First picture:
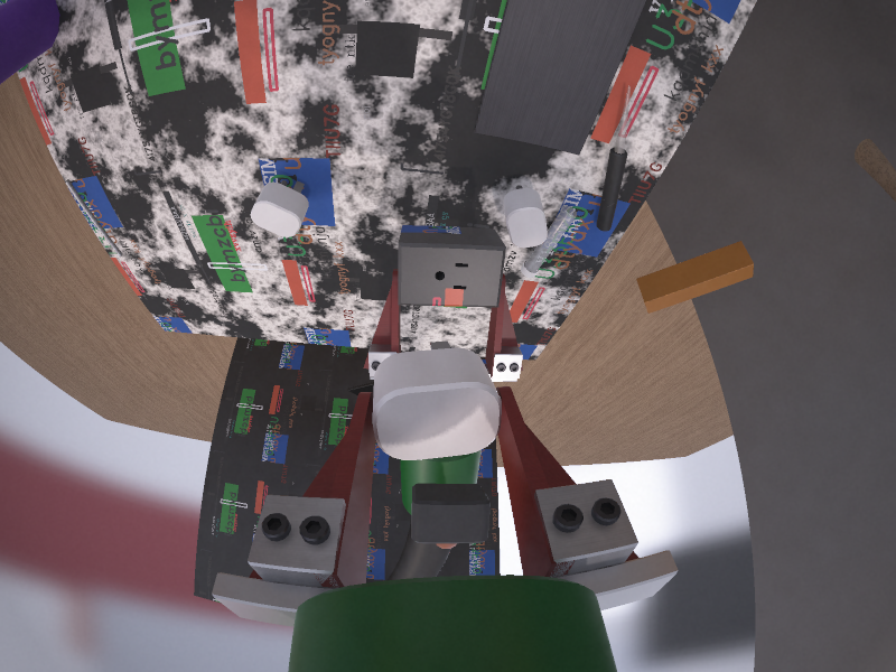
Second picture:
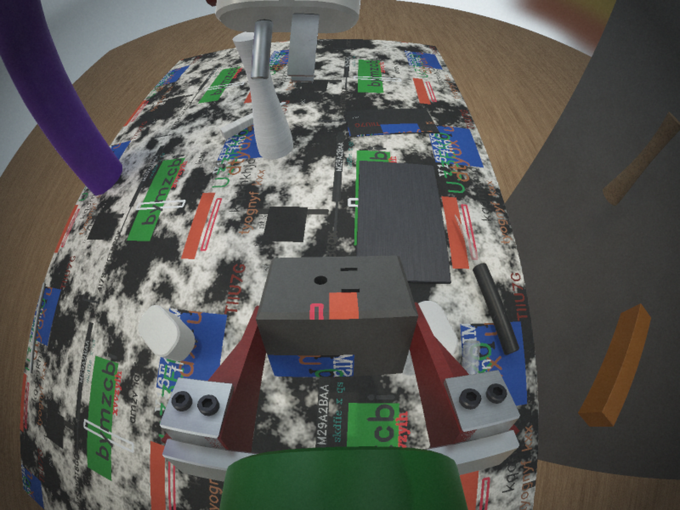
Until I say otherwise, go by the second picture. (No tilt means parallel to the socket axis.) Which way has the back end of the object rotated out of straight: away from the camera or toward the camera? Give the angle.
Away from the camera, 6°
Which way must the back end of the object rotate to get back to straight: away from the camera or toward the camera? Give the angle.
Toward the camera, 6°
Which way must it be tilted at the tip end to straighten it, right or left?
right
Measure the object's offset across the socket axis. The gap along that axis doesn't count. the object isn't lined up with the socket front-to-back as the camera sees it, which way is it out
forward, toward the camera
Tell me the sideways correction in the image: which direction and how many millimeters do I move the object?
Right, 13.7 mm
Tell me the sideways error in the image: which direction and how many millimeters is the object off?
Left, 13.7 mm
